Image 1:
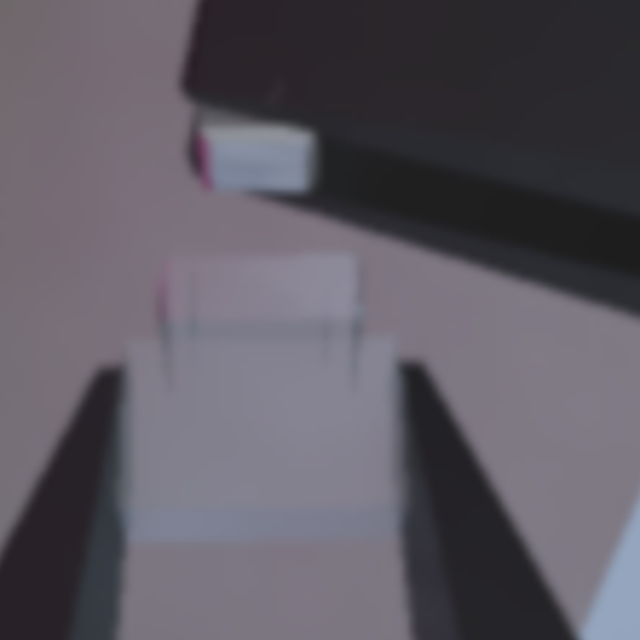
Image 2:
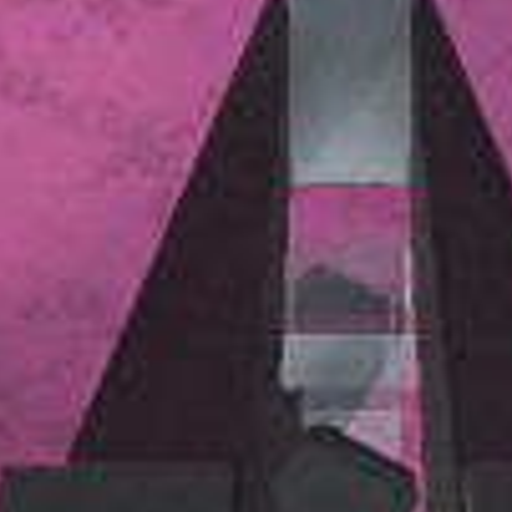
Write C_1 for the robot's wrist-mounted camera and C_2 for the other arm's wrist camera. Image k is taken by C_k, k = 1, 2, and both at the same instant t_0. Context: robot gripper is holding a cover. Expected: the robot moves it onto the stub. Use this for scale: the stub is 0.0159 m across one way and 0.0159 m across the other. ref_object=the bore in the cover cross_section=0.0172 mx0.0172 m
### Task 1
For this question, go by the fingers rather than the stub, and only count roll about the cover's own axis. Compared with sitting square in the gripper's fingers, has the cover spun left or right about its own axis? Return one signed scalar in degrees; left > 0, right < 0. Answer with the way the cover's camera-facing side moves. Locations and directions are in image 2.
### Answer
0

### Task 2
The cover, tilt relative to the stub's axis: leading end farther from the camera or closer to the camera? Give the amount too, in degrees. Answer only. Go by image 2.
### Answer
0°

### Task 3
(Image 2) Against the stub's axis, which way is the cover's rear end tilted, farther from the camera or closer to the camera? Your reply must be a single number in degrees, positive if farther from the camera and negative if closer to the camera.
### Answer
0

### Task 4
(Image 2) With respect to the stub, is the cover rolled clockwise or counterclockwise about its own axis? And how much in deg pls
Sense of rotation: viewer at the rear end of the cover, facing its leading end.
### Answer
0°

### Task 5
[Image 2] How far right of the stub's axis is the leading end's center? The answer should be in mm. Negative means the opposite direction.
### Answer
0.0
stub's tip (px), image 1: (258, 166)
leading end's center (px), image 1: (260, 297)
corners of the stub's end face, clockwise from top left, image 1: (209, 141), (307, 140), (305, 190), (212, 191)
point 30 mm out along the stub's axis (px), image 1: (261, 369)
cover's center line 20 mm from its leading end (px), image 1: (262, 443)
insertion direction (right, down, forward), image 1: [-0.01, -0.87, 0.49]
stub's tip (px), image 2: (349, 157)
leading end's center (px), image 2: (349, 277)
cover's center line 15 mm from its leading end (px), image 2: (349, 362)
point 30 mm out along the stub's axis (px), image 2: (349, 335)
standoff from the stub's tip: 20.0 mm
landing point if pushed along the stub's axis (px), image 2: (349, 157)
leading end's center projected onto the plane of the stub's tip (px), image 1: (258, 166)
